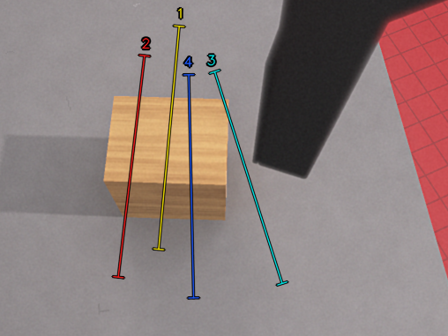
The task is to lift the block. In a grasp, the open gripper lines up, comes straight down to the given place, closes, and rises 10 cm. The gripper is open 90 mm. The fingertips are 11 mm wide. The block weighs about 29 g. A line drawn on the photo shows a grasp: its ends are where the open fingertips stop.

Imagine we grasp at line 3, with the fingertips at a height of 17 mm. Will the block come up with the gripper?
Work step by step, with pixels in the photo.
Open fingertips: (214, 71) and (282, 283)
Way in: clear.
The fingers overlap it by 19 mm from their tips.
They meet a corner or a slope.
That's too steep for friction to hold.
Answer: No
